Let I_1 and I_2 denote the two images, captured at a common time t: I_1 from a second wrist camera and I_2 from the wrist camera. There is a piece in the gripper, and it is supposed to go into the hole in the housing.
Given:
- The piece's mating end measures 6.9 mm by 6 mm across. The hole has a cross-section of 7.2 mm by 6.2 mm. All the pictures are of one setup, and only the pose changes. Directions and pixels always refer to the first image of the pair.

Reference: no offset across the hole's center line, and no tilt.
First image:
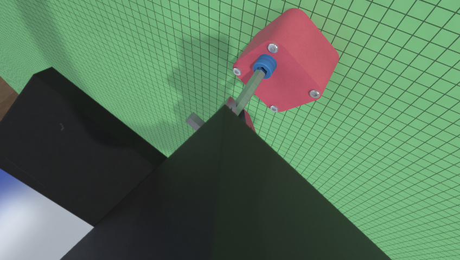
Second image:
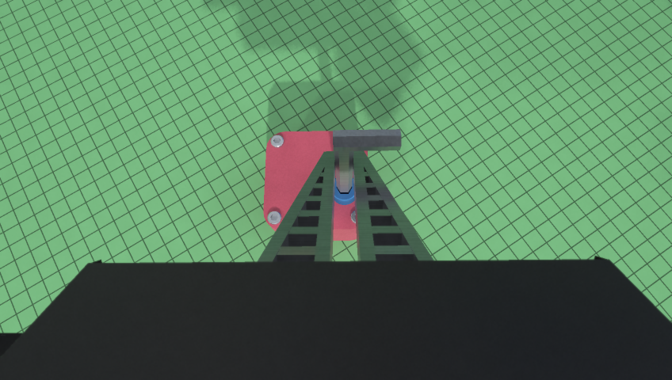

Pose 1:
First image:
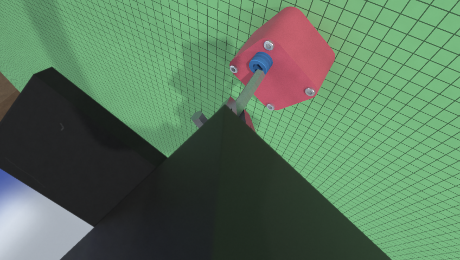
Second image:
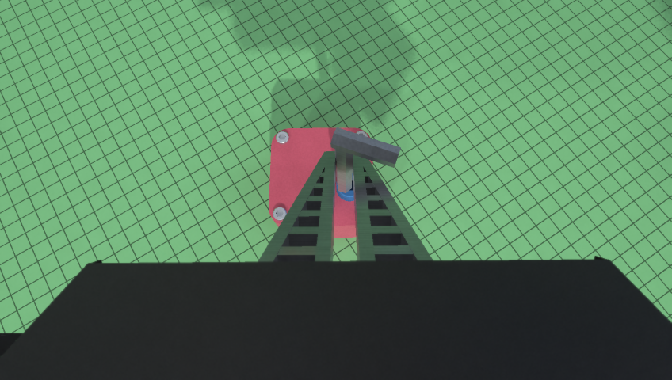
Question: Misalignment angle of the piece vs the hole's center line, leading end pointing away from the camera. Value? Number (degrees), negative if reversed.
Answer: 0

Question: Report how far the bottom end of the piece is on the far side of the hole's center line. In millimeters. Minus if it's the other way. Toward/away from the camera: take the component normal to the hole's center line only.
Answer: -1.1

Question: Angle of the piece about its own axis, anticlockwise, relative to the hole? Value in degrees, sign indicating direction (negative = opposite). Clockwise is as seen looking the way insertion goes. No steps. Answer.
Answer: -20

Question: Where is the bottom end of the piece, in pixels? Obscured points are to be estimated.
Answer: (260,73)

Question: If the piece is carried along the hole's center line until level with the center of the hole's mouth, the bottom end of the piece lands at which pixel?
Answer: (262,70)

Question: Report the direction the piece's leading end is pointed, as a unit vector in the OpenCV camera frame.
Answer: [0.48, -0.75, 0.45]

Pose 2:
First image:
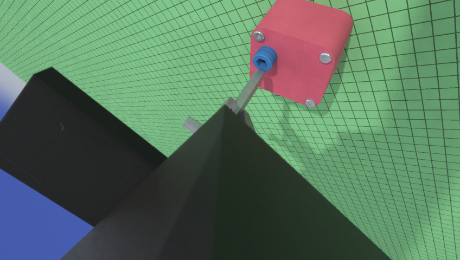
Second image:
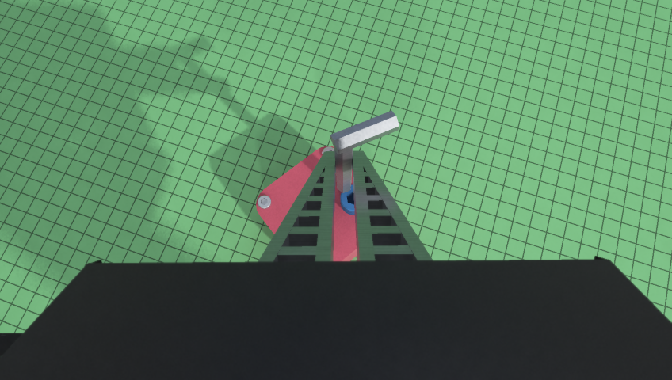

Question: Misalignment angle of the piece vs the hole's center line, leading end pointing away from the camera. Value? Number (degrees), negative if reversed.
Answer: 0

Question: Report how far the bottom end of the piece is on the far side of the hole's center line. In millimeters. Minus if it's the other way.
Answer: 6.0

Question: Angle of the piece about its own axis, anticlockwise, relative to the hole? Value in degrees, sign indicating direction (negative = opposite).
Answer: -16

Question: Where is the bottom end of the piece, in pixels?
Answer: (260,73)

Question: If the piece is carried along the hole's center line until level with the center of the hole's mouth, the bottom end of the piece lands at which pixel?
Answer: (261,71)

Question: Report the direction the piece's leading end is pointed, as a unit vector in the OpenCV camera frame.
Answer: [0.48, -0.75, 0.45]

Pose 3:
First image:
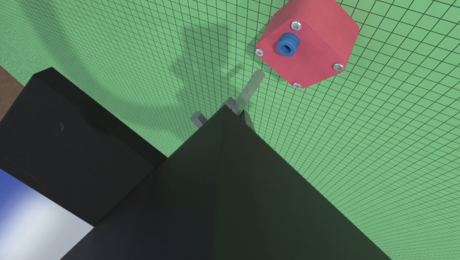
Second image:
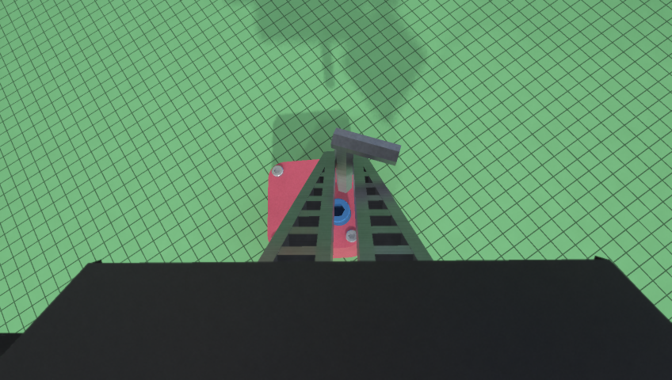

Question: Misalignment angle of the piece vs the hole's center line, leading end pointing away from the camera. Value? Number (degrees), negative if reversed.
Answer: 4

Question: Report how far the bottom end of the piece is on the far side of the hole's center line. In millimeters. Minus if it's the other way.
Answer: 2.1

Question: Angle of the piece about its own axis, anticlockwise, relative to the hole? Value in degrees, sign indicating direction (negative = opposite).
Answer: -19

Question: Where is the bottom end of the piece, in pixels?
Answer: (260,73)

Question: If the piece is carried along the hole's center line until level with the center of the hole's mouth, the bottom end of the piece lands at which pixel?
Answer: (274,46)

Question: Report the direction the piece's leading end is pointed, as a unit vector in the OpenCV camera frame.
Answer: [0.48, -0.75, 0.45]
